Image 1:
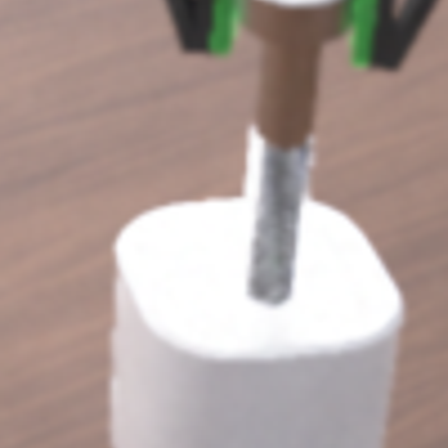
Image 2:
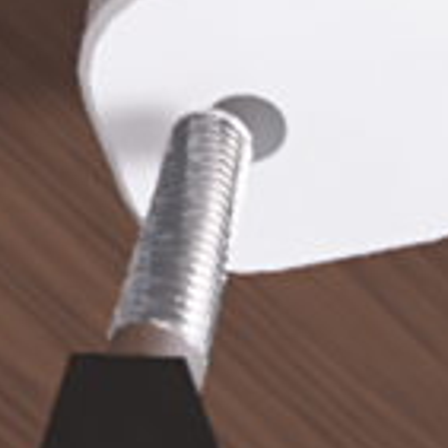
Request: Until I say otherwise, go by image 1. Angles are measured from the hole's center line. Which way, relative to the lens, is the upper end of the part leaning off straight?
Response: Toward the lens
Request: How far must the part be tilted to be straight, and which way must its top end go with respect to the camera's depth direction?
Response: 8.5 degrees, top end away from the camera
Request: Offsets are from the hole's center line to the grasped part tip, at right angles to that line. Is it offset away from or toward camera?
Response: Toward
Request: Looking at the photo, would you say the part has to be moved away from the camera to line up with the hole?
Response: Yes
